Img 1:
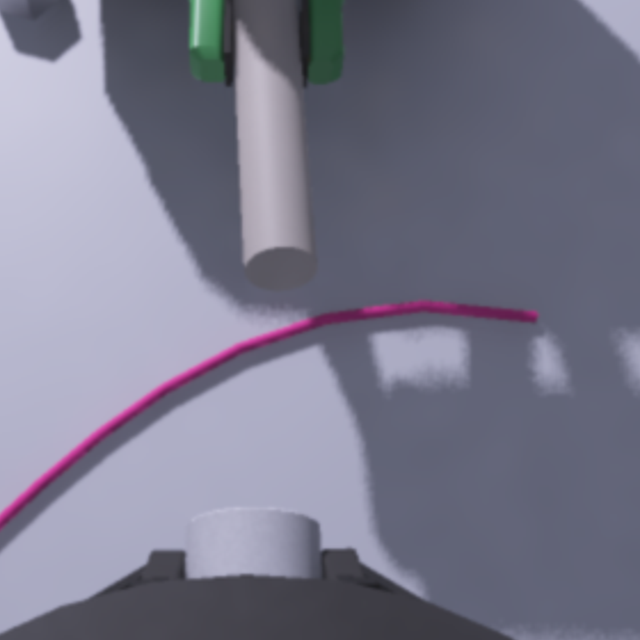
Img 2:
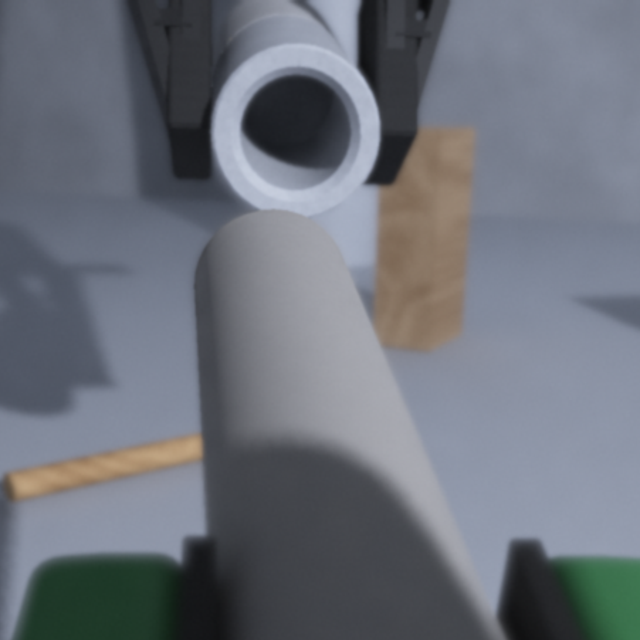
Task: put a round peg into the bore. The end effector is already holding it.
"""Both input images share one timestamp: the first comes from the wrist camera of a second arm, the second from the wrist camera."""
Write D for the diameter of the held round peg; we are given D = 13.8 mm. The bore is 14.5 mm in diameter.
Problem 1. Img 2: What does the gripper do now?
Swing the round peg's rear end 2.2° left, pivoting on its tip. Move the round peg 5 mm right and 2 mm up in the image. Then push it straight in.
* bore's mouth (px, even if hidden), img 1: x=253, y=526
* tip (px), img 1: x=281, y=269
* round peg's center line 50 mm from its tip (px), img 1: x=267, y=63
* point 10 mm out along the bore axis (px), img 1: x=253, y=469
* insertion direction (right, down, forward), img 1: [0.01, 0.95, -0.31]
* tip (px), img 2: x=271, y=286
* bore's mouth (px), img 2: x=296, y=136
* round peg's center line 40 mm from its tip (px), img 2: x=329, y=541
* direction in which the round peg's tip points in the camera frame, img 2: [-0.11, -0.54, 0.83]
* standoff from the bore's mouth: 50 mm
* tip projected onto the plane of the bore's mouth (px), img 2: x=254, y=149
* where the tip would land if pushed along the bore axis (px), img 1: x=285, y=529
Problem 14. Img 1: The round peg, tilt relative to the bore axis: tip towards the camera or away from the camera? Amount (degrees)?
towards, 0.2°
